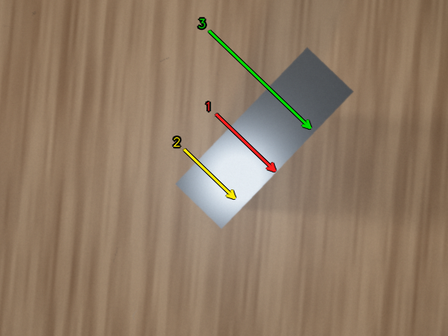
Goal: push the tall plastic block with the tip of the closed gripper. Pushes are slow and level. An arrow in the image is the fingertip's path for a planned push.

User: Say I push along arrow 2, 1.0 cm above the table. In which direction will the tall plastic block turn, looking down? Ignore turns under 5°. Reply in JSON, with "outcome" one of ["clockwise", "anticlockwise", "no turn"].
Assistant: {"outcome": "anticlockwise"}
